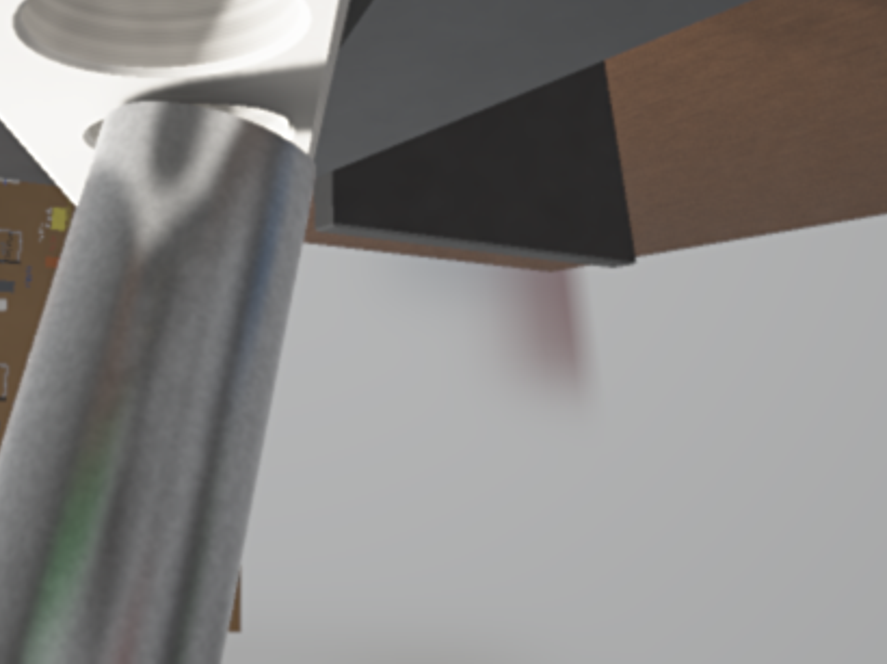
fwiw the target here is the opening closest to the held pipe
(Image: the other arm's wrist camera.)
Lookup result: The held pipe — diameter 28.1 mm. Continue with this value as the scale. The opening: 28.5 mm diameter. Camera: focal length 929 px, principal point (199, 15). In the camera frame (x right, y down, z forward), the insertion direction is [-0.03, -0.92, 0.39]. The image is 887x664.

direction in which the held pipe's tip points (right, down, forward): [0.24, -0.85, 0.46]

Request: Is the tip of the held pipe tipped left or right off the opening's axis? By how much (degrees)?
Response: right, 16 deg
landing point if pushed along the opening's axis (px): (207, 111)
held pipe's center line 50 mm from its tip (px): (96, 593)

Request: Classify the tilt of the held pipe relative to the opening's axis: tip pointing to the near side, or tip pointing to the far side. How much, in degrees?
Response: far side, 5 deg

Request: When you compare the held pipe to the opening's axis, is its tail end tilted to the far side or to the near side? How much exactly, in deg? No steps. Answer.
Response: near side, 5 deg
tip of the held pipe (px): (208, 150)
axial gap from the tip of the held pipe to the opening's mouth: 5 mm
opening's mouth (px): (188, 136)
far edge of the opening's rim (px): (190, 161)

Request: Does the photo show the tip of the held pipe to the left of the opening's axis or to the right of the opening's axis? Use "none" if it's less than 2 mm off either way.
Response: right

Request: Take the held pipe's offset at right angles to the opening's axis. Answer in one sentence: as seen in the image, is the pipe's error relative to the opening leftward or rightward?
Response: Its error is rightward.

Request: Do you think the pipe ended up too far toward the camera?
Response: Yes
